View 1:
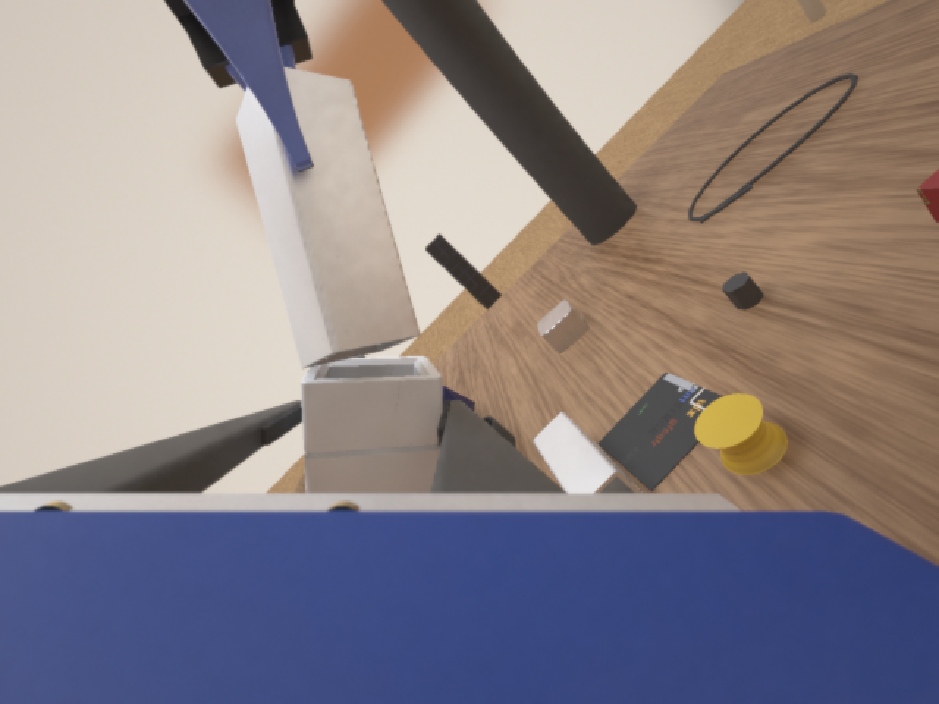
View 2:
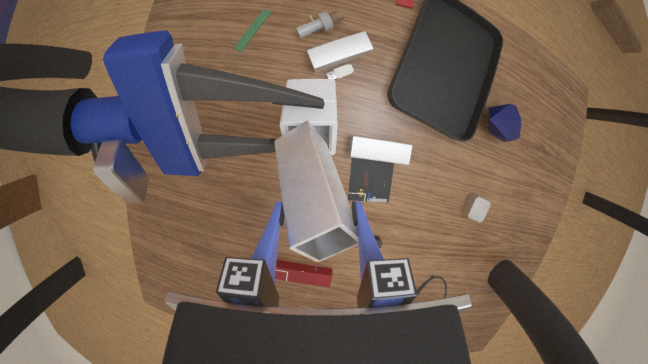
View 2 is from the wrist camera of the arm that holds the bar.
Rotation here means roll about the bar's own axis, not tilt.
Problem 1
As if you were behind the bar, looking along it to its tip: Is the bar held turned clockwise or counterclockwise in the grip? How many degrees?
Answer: 28.8 degrees counterclockwise
